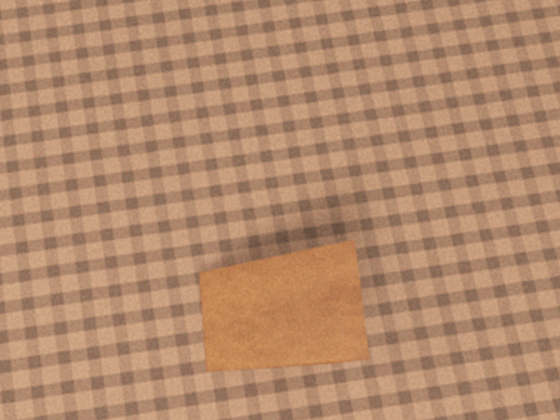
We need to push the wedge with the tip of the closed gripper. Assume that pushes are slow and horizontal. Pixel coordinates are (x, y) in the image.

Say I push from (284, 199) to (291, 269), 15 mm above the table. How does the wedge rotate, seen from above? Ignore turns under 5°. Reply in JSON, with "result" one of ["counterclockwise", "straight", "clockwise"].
{"result": "straight"}
